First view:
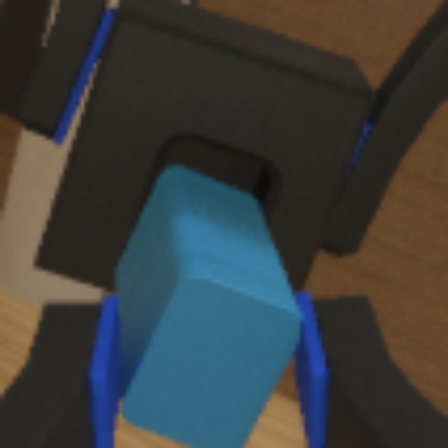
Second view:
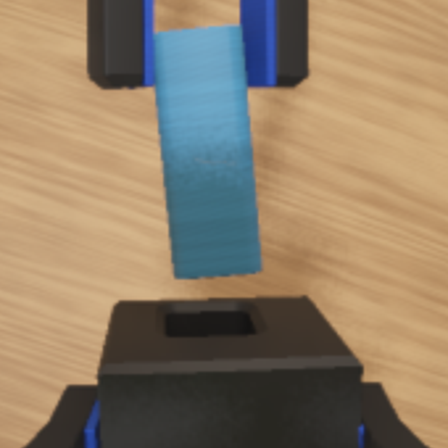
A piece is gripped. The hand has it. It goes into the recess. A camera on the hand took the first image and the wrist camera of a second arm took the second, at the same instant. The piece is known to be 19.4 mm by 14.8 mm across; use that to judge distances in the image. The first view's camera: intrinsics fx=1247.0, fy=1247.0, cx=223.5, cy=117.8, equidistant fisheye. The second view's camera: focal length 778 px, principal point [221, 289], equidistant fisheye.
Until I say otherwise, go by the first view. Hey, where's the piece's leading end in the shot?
[186, 242]
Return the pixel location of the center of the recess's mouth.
[202, 219]
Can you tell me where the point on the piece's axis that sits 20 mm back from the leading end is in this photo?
[197, 298]
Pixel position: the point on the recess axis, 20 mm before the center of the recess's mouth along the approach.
[203, 266]
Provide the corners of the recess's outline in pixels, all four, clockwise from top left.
[173, 137], [277, 171], [231, 297], [129, 265]
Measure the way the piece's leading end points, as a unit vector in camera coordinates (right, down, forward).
[-0.10, -0.25, 0.96]
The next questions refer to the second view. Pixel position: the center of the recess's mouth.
[209, 317]
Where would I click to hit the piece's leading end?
[219, 265]
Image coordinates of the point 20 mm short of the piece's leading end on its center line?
[208, 150]
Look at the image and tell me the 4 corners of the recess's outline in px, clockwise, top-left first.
[163, 304], [247, 302], [260, 332], [164, 335]
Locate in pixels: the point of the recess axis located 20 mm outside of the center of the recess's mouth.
[207, 204]
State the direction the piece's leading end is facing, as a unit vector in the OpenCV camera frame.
[0.09, 0.97, 0.23]
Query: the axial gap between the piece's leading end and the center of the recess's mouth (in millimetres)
9.1 mm
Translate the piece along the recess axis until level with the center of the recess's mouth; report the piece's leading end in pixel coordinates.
[219, 315]
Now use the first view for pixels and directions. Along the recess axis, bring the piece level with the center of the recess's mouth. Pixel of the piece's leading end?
[187, 221]
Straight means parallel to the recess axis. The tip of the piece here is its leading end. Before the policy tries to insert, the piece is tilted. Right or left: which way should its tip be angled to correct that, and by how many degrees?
Right, 4.4 degrees
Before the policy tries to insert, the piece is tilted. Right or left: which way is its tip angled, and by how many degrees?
Left, 4.4 degrees
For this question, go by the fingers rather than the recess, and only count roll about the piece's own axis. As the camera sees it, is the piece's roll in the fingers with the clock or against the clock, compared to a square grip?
with the clock
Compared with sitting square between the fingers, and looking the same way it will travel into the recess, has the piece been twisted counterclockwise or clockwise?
clockwise
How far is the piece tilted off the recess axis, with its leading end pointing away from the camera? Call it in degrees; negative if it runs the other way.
-1.4
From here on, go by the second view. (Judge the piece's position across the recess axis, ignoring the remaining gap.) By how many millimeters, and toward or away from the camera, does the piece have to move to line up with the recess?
1.2 mm toward the camera.
